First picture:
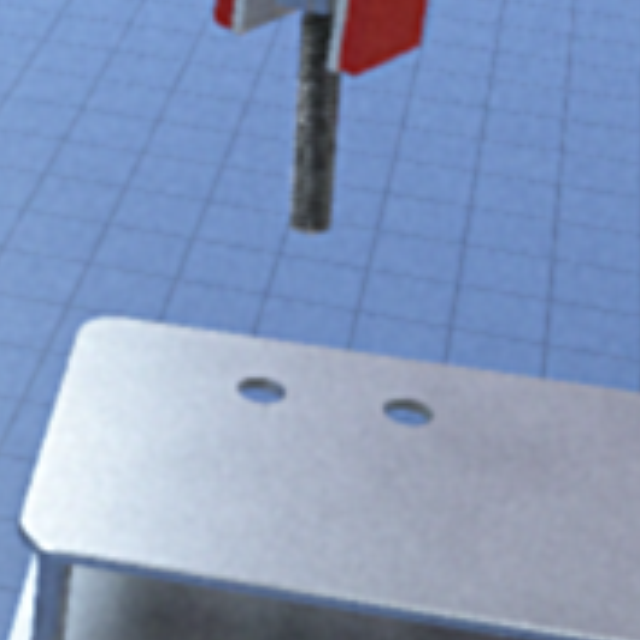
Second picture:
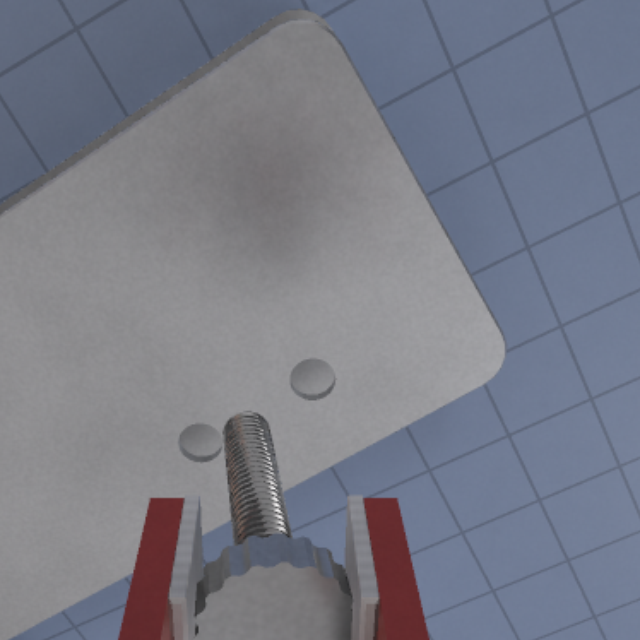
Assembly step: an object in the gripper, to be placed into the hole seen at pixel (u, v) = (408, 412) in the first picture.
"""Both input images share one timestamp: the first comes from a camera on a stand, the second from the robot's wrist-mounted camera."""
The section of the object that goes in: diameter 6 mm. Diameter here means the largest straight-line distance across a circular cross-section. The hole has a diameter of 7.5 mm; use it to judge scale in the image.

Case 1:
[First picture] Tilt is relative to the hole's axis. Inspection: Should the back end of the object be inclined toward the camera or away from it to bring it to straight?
The back end should be inclined 3° toward the camera.
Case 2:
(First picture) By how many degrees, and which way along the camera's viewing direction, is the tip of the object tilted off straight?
3° toward the camera
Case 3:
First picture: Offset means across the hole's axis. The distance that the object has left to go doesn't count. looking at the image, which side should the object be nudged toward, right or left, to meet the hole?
right
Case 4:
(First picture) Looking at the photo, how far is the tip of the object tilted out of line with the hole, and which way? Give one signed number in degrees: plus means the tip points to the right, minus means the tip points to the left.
5°
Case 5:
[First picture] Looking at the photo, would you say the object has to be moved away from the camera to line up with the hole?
Yes
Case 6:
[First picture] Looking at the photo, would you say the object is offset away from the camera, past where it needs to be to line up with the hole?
No
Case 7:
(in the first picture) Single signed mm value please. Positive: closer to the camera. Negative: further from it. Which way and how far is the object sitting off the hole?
13.9
